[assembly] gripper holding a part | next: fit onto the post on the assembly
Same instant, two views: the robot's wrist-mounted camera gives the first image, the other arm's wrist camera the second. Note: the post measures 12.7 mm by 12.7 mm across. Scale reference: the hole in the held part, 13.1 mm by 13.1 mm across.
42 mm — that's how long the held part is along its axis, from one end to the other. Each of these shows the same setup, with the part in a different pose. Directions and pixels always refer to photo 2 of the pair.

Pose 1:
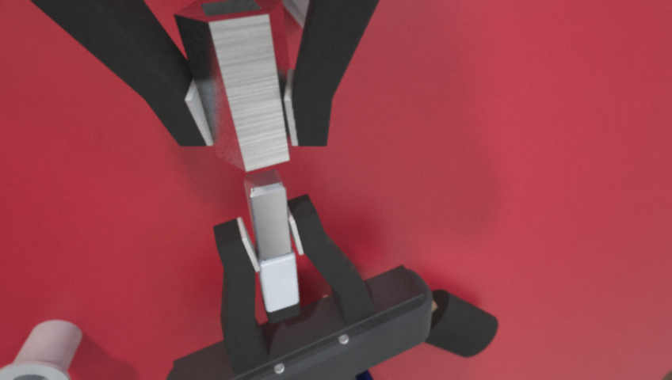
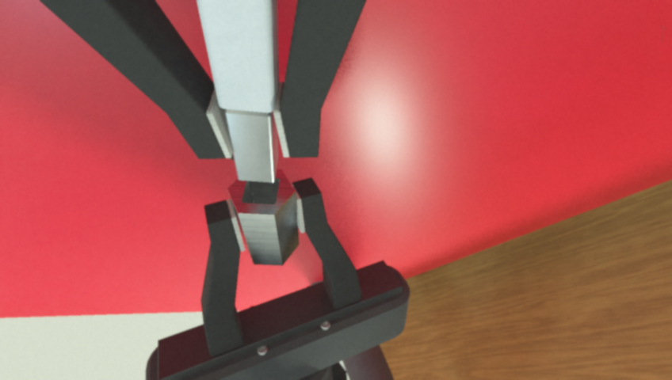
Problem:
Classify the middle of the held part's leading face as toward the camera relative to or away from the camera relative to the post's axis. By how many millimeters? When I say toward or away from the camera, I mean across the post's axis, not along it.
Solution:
0.0 mm
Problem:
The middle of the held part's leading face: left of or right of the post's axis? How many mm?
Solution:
0.0 mm
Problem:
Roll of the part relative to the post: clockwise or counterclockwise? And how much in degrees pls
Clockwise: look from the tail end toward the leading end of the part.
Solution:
counterclockwise, 1°
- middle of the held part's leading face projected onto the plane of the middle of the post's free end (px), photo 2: [258, 170]
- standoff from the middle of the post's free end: 12.6 mm

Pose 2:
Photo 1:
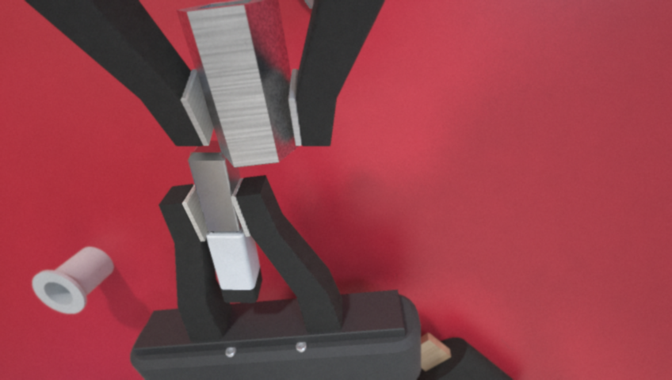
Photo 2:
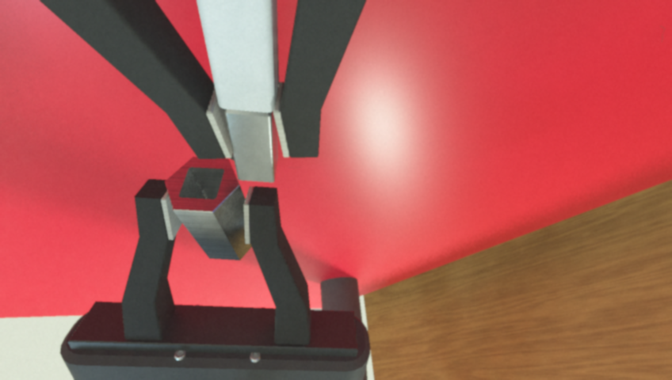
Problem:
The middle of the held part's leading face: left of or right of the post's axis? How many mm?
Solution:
left, 19.9 mm
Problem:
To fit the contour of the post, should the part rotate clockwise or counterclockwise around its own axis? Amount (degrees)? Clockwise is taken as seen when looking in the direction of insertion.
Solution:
clockwise, 3°
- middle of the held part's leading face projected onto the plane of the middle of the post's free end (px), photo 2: [200, 178]
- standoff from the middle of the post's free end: 2.3 mm

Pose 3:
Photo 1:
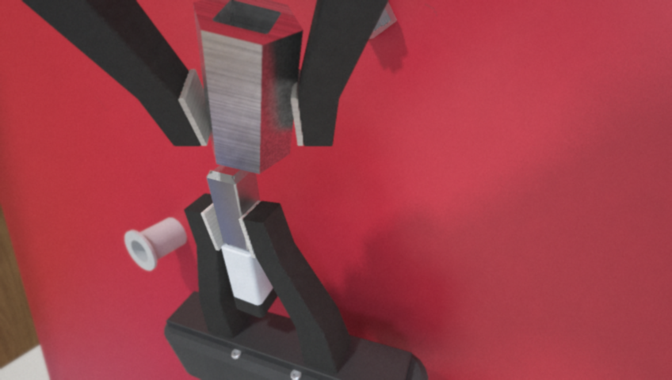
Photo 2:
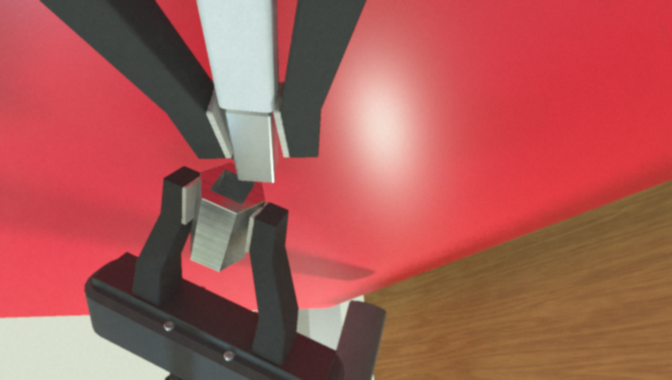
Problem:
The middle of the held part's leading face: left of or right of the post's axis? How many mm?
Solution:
left, 10.0 mm
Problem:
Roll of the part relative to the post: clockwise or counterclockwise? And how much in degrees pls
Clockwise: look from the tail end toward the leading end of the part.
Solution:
counterclockwise, 15°
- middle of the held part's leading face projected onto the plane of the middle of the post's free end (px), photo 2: [229, 168]
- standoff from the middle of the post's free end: 10.9 mm

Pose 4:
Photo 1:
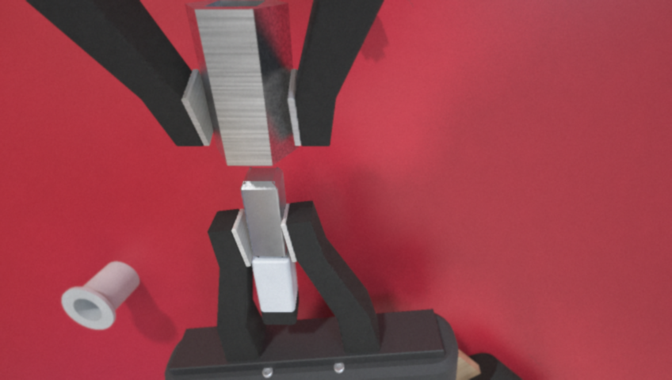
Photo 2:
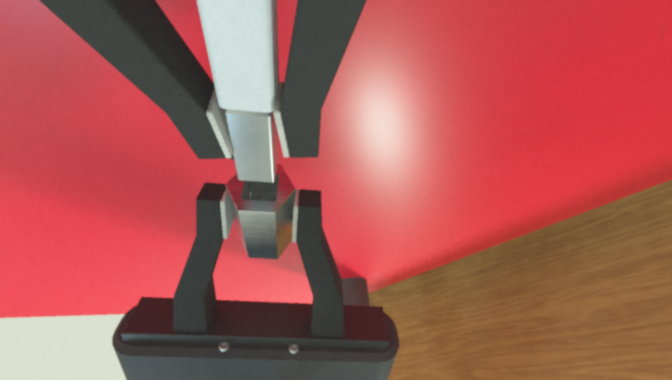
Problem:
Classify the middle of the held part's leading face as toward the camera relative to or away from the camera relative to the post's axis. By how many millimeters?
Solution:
0.0 mm
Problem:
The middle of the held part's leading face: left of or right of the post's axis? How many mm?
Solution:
0.0 mm
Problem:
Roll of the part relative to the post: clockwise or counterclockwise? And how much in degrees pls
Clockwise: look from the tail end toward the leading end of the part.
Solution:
0°
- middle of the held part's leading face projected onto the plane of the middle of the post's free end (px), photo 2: [258, 170]
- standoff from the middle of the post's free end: 10.0 mm

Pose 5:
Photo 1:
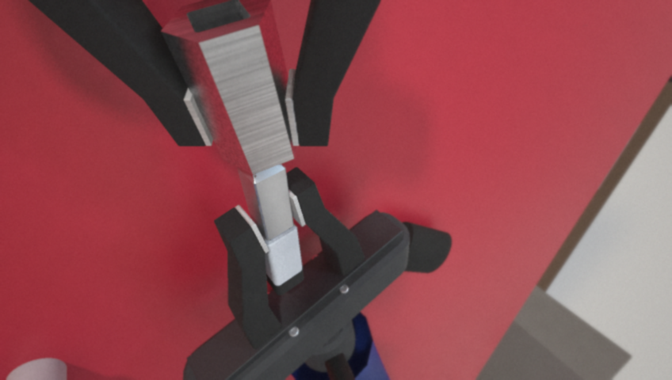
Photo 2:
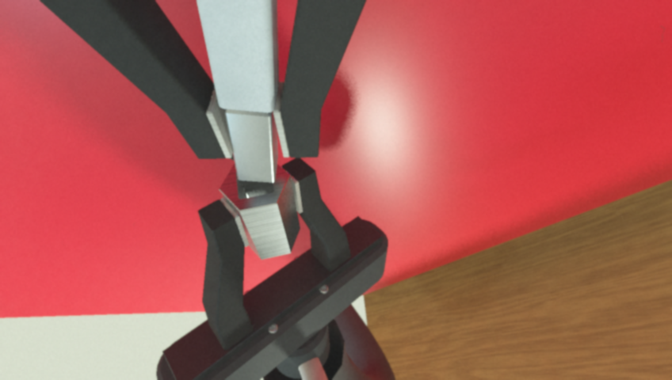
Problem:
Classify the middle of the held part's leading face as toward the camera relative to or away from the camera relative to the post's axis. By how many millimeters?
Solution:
toward, 0.1 mm
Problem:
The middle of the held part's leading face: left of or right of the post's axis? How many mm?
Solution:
left, 2.0 mm
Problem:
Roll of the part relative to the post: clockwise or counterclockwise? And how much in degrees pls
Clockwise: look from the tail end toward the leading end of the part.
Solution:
clockwise, 14°
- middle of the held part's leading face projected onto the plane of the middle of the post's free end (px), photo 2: [253, 171]
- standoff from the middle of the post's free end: 6.6 mm
